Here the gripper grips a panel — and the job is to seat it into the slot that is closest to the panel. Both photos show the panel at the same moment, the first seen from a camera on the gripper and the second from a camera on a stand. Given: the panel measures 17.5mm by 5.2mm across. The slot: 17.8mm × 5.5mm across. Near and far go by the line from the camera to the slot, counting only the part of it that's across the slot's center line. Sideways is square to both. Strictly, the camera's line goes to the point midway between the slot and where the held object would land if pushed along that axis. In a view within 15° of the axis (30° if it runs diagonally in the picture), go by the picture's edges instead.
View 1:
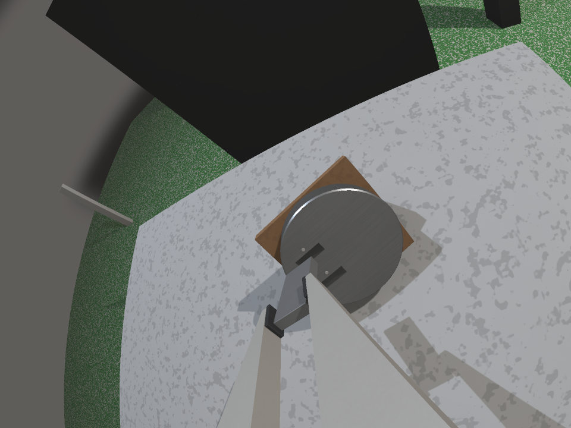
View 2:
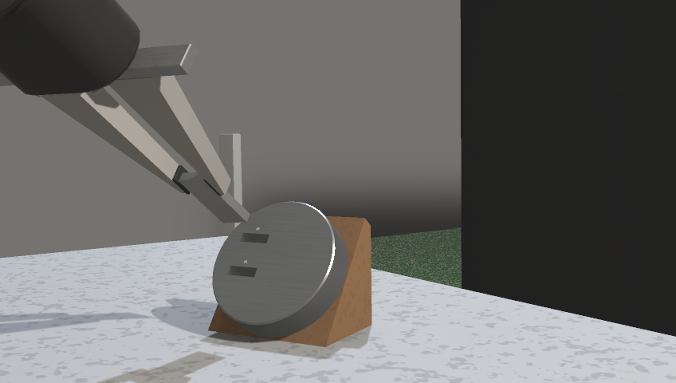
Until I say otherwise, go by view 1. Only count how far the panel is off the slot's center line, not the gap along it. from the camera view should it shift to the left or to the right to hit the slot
to the right
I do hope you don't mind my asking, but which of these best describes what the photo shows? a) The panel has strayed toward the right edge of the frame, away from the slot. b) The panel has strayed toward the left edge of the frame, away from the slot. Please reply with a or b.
b
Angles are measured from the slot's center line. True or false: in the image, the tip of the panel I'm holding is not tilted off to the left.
True
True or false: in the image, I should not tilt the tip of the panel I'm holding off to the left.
False
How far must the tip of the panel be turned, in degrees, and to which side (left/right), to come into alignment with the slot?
8.0 degrees, left
